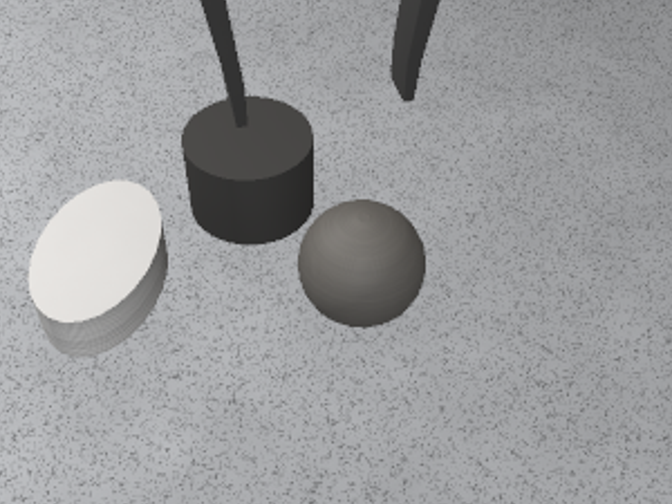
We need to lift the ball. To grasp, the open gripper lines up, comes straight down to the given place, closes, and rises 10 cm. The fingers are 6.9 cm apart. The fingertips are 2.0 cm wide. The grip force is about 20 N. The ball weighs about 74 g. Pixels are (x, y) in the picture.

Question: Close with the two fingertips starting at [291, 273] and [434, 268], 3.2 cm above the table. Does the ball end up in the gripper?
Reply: Yes
